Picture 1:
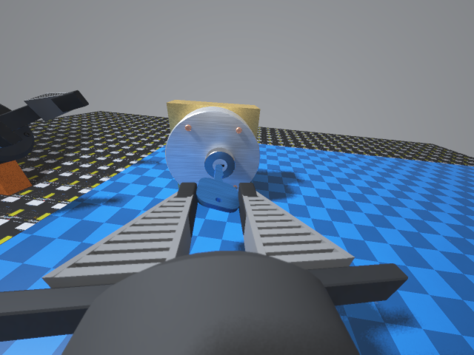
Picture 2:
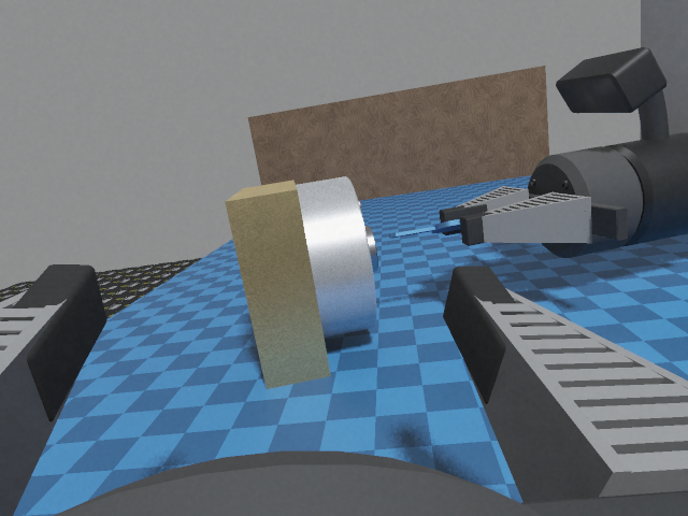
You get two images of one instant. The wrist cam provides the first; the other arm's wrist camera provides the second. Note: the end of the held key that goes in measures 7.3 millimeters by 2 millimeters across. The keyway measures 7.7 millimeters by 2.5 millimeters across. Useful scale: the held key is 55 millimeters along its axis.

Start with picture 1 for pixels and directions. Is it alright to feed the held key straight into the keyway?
No. Twist the held key 19° counterclockwise, as seen from its rear end. Shift the held key 5.4 mm away from the camera. Then guide it straight in.

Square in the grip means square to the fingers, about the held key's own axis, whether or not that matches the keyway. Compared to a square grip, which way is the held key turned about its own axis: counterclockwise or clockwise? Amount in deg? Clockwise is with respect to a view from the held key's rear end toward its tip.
Can't tell exactly from this view: probably between 36° clockwise and 6° clockwise. A closer look or another angle would help.
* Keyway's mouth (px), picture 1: (219, 165)
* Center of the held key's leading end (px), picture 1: (219, 165)
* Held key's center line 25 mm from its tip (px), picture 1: (218, 180)
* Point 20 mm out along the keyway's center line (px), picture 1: (219, 176)
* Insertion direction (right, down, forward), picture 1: [-0.10, -0.51, 0.85]
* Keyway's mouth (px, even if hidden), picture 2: (372, 248)
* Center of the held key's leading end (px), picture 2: (389, 236)
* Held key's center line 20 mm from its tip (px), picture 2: (422, 231)
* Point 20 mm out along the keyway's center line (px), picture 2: (404, 242)
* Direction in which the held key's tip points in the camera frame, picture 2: [-0.98, 0.17, -0.07]
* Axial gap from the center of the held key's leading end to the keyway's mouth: 11.2 mm
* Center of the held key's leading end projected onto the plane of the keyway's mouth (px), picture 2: (371, 239)
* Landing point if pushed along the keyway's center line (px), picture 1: (219, 160)
